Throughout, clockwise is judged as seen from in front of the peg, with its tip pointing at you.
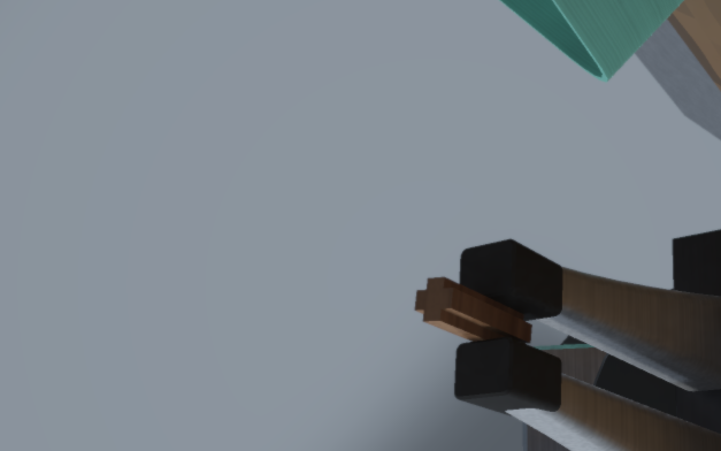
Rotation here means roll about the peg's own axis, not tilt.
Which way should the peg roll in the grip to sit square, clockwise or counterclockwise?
Counterclockwise
